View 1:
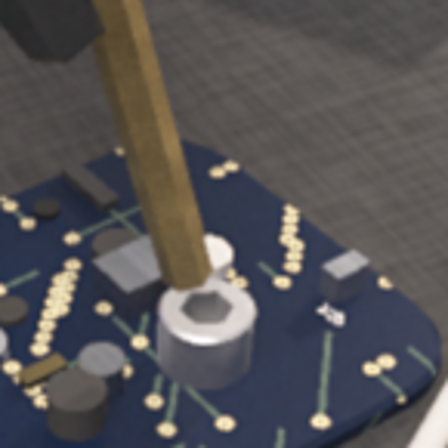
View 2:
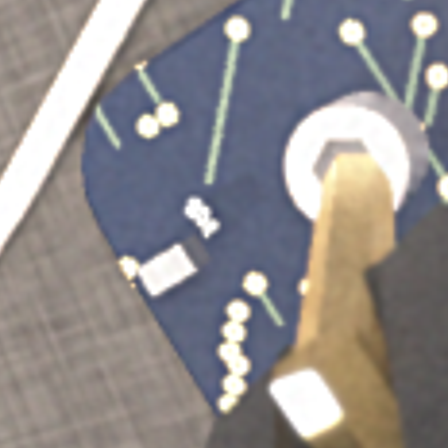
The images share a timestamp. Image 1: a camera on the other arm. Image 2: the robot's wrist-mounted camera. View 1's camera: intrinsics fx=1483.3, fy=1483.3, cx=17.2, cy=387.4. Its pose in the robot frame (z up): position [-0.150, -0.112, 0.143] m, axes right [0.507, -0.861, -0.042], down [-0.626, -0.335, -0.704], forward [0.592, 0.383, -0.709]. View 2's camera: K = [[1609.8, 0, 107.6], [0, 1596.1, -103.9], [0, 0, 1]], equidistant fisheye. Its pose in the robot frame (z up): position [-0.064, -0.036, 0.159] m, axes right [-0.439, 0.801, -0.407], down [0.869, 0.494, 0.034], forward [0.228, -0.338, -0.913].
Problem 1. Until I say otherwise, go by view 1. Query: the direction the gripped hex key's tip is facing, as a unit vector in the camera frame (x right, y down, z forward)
[0.29, 0.70, 0.65]

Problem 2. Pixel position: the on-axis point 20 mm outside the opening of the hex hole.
[214, 184]

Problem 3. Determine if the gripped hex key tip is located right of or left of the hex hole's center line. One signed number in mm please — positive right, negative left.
-2.5

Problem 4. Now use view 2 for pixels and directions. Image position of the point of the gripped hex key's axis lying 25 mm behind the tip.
[352, 261]

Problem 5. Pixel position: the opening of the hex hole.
[345, 169]

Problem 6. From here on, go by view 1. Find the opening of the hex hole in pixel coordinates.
[206, 307]

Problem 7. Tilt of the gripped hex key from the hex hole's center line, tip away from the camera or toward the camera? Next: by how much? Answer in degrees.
0°

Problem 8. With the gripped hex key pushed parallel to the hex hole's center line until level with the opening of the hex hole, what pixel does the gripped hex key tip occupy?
[187, 306]

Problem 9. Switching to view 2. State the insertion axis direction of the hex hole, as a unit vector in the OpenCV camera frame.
[0.41, -0.03, 0.91]

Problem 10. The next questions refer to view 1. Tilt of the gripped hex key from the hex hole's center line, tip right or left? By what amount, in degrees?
15° right

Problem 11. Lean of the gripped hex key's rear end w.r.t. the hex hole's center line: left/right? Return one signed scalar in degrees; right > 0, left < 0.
-15

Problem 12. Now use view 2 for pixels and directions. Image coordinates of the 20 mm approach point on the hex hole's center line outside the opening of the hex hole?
[280, 214]

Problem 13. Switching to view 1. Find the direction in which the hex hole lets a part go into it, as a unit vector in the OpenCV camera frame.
[0.04, 0.70, 0.71]

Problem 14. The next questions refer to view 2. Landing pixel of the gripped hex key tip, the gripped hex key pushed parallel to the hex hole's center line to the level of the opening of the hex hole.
[370, 173]

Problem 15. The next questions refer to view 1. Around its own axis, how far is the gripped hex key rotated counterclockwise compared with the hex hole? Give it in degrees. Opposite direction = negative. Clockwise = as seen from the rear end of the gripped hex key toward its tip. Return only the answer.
-1

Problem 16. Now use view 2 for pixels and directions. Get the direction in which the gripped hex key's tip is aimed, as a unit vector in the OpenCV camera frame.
[0.16, -0.06, 0.98]

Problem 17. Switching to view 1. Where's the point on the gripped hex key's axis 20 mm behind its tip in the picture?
[152, 152]

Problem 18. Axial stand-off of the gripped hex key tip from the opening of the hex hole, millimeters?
4.9 mm

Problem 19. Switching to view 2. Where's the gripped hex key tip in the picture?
[356, 184]

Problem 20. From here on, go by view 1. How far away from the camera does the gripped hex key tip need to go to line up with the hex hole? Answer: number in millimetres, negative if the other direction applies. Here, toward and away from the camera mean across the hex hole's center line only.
0.0

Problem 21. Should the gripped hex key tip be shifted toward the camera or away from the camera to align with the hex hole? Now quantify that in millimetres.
0.0 mm

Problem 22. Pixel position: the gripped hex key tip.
[188, 277]

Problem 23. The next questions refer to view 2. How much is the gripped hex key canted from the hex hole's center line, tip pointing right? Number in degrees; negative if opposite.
-15

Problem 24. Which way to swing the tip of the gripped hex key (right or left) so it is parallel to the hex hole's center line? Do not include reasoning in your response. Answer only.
right
